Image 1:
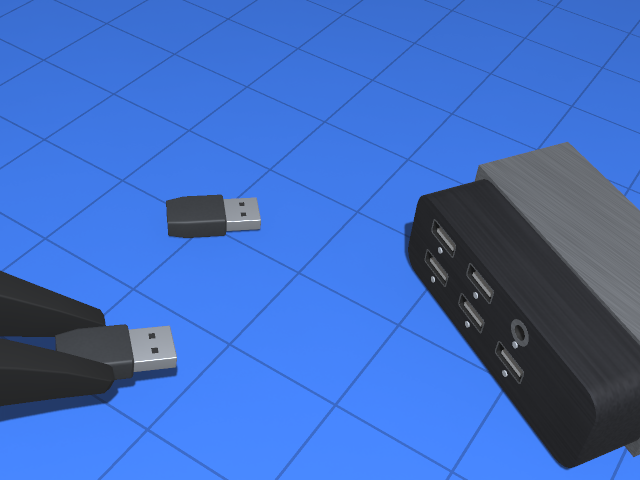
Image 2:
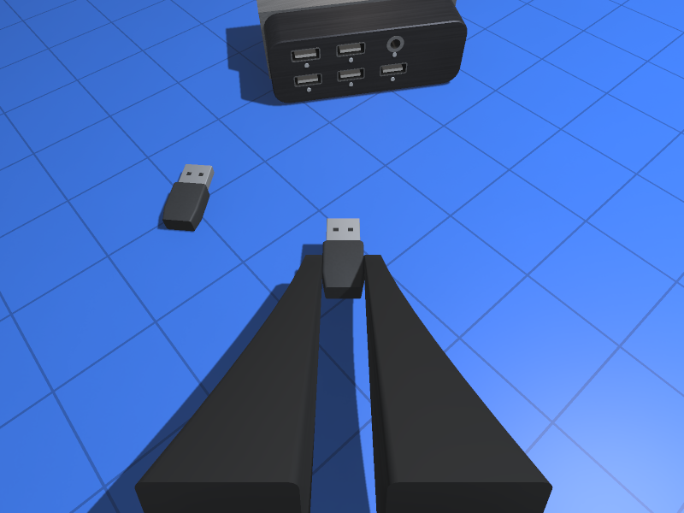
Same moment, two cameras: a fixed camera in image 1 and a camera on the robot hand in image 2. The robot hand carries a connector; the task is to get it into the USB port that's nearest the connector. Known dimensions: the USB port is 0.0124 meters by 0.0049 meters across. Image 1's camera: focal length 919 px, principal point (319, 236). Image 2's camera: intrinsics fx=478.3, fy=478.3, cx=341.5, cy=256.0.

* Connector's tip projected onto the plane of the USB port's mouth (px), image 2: (310, 74)
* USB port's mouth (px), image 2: (308, 80)
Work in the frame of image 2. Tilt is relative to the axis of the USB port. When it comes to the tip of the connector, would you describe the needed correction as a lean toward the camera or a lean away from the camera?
Toward
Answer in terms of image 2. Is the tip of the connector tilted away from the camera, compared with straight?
Yes
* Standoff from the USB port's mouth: 89 mm
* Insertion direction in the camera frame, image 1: [0.90, -0.25, 0.37]
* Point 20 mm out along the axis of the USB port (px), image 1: (382, 284)
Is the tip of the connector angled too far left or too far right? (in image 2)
Too far right
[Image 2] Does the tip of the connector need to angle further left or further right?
Further left
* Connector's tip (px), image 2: (343, 222)
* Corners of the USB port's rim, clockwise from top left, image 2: (294, 77), (320, 74), (321, 82), (295, 86)
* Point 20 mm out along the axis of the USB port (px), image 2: (313, 107)
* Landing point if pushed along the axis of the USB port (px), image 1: (440, 264)
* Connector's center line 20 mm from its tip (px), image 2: (343, 265)
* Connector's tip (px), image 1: (173, 346)
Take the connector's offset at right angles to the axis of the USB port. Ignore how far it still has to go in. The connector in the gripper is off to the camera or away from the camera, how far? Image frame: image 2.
To the camera, 3 mm.
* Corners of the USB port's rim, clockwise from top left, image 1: (427, 249), (447, 275), (444, 286), (425, 260)
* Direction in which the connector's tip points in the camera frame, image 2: [0.00, -0.78, 0.63]
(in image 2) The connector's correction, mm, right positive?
-2 mm
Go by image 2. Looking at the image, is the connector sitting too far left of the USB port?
No
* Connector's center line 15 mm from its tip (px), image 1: (119, 351)
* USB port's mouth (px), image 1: (436, 268)
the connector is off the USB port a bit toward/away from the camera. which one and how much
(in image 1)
toward, 3 mm
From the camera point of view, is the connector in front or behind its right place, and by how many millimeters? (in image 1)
In front, 3 mm
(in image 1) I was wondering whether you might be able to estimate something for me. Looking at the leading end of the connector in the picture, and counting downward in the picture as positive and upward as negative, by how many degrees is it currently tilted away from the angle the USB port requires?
+11°
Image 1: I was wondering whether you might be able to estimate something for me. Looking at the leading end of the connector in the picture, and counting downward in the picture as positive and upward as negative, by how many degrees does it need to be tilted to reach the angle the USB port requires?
-11°
